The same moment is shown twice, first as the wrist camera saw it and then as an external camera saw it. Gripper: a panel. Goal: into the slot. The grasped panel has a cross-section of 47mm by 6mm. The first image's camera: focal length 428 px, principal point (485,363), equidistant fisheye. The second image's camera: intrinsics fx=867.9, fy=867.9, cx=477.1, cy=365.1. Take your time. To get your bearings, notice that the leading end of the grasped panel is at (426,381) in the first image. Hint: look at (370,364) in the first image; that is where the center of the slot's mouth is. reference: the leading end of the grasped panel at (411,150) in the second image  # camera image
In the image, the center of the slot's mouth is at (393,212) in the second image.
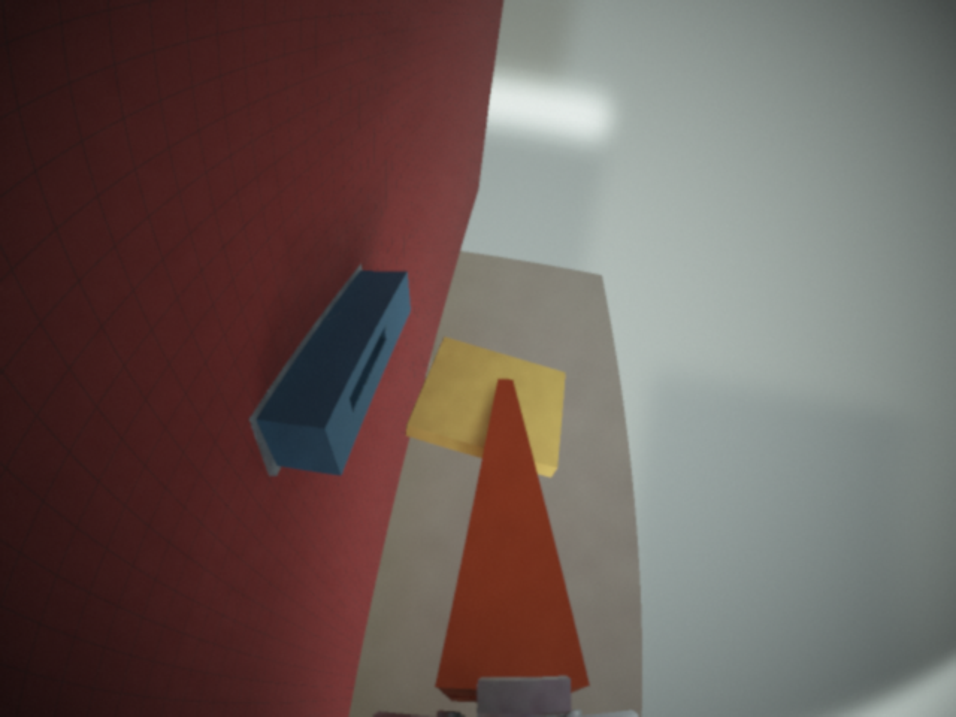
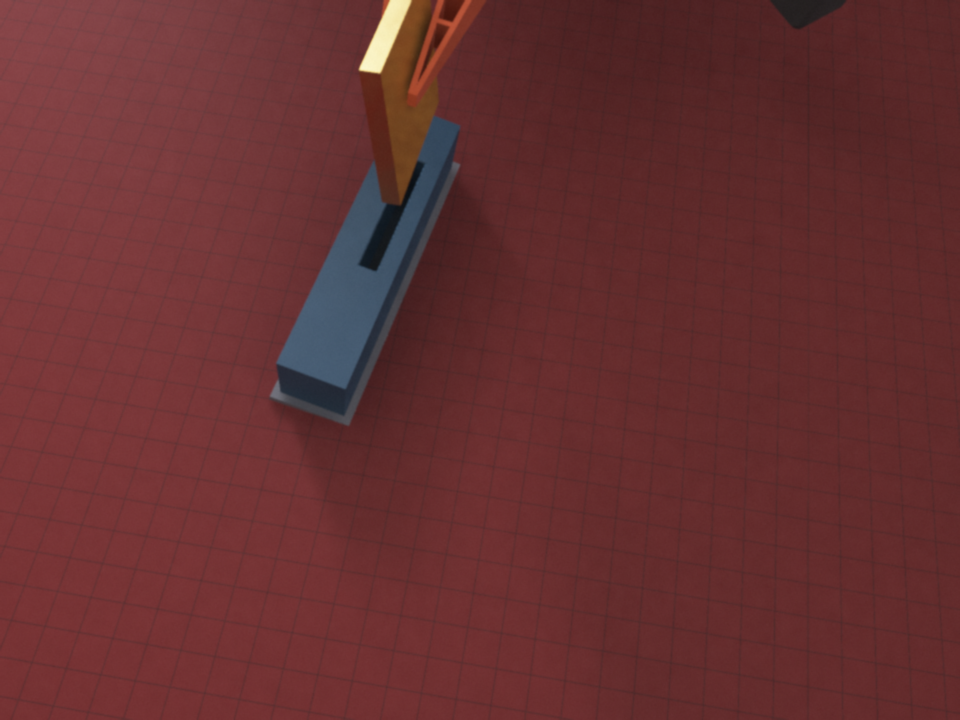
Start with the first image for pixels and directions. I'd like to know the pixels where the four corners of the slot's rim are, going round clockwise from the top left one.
(385,325), (387,338), (353,411), (349,398)

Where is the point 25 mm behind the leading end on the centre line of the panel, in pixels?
(492,401)

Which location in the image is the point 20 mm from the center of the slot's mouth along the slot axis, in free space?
(419,368)

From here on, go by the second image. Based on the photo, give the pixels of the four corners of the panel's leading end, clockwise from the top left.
(421,99), (438,102), (400,205), (381,202)

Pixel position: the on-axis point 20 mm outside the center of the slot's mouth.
(397,178)

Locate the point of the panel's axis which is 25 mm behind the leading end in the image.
(403,88)

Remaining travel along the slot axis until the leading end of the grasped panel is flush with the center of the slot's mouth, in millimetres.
24.3 mm

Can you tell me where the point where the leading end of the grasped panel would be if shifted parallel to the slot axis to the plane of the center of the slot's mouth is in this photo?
(405,192)

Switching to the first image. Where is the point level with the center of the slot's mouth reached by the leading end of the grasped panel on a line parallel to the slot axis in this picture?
(362,377)

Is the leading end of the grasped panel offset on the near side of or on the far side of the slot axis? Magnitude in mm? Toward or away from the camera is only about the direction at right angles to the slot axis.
7.9 mm to the near side

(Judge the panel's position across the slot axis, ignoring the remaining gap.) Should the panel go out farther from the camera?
Yes

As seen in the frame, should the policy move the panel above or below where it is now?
Above

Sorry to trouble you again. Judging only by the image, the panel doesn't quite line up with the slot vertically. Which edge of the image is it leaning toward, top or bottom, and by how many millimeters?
Bottom, 4.9 mm

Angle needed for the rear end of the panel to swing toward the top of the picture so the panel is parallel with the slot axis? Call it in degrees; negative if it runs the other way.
+13

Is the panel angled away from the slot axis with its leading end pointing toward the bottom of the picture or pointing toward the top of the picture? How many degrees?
13 deg up

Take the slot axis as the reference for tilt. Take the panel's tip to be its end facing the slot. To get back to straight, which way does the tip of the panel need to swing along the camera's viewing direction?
Away from the camera

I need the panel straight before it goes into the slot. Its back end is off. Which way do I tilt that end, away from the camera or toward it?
Toward the camera.

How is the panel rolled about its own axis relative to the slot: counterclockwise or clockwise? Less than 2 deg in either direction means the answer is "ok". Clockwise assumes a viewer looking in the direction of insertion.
counterclockwise
